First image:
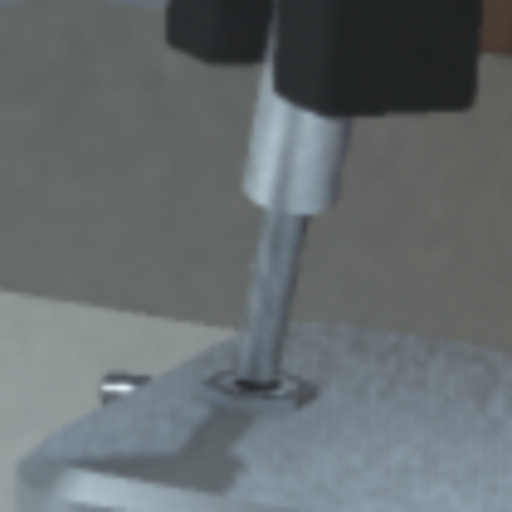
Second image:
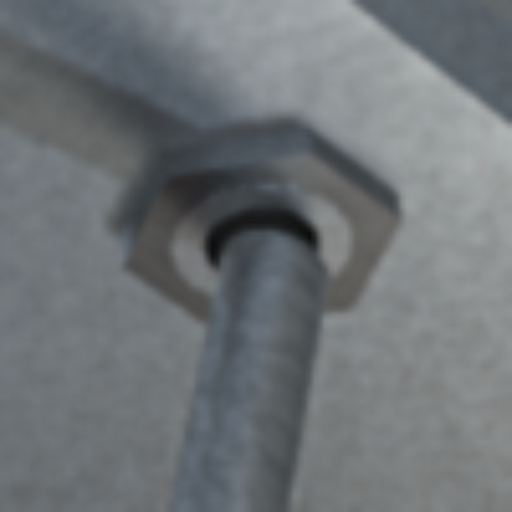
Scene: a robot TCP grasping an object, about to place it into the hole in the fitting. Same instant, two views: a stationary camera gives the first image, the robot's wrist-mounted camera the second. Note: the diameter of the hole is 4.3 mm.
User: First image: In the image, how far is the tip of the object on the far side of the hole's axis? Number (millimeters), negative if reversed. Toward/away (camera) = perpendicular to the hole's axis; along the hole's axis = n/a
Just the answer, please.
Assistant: 0.4
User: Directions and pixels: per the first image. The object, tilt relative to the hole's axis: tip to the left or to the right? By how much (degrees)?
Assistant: 6° left
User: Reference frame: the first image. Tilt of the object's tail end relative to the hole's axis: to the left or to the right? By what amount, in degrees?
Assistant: 6° right
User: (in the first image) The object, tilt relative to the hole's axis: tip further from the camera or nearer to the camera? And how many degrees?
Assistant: 14° further
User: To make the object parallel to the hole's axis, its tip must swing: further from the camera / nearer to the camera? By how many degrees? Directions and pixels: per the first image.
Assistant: 14° nearer
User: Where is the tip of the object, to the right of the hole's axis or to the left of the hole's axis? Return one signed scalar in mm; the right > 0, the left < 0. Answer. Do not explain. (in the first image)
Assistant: -0.4
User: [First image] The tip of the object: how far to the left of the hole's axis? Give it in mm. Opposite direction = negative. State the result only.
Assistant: 0.4
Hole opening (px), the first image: [258, 384]
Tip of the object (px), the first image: [254, 376]
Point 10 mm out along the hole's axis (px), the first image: [266, 271]
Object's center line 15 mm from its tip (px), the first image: [284, 223]
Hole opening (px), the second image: [261, 244]
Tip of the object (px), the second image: [278, 253]
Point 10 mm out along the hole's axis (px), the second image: [286, 510]
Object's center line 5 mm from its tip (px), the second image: [254, 379]
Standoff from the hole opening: 0.5 mm
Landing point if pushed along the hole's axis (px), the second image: [277, 241]
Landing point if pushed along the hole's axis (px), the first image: [254, 382]
